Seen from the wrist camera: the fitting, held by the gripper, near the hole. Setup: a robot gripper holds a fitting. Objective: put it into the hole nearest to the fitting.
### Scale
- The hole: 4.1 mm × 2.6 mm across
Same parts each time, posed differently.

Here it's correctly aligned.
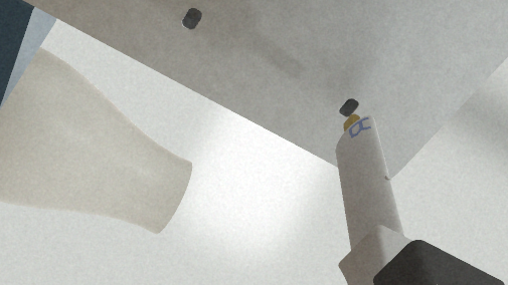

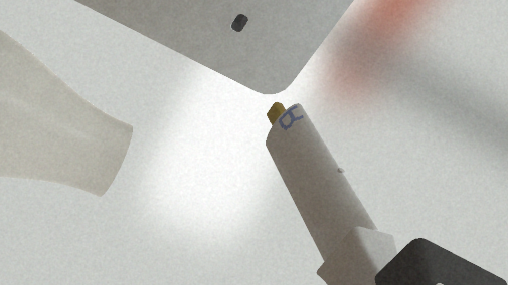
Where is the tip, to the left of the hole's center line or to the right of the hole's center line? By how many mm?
4.6 mm right
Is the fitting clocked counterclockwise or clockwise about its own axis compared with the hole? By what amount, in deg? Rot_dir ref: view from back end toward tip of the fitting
0°
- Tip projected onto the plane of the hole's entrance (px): [262, 37]

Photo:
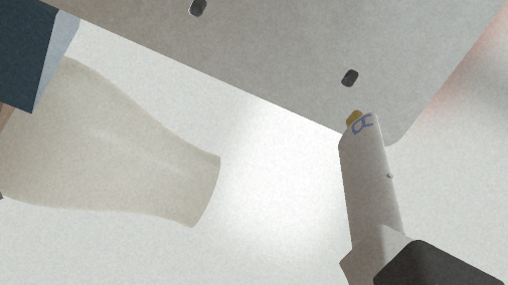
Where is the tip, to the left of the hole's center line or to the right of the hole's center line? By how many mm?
0.8 mm left
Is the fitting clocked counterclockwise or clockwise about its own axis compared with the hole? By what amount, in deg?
5° clockwise
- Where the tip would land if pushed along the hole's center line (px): [345, 74]

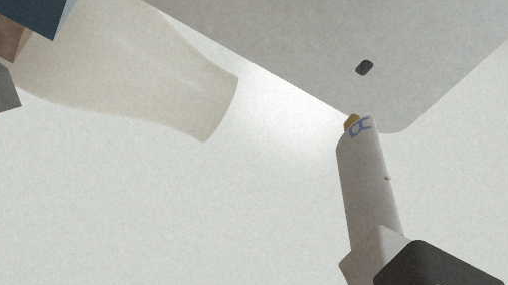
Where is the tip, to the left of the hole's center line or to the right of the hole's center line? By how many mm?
2.5 mm left
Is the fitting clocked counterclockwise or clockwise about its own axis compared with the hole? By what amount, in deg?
0°
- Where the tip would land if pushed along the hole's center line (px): [351, 61]

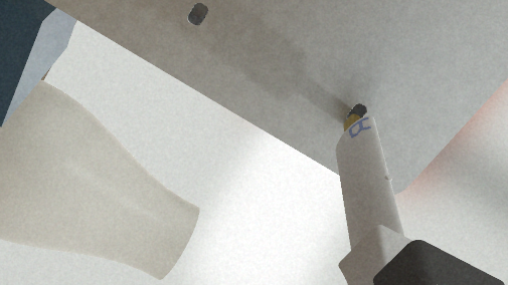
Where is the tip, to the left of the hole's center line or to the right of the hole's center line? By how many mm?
1.2 mm left
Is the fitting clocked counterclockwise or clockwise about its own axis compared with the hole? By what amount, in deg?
1° counterclockwise
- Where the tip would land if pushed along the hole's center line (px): [351, 120]

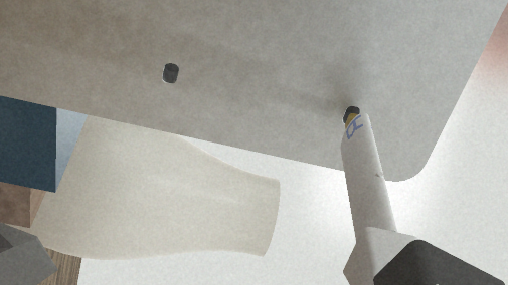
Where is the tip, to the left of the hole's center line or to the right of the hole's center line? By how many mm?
0.1 mm left
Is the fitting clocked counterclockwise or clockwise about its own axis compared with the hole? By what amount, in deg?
0°
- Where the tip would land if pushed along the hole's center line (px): [350, 116]

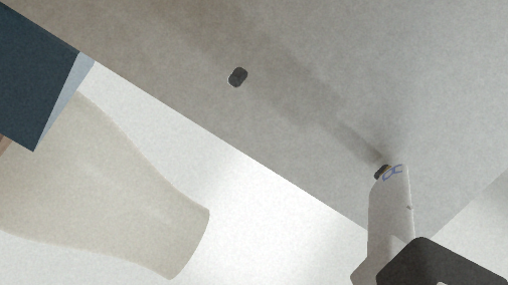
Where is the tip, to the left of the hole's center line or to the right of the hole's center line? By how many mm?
0.8 mm right
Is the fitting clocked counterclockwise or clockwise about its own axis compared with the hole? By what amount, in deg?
1° counterclockwise
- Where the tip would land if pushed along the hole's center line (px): [387, 169]
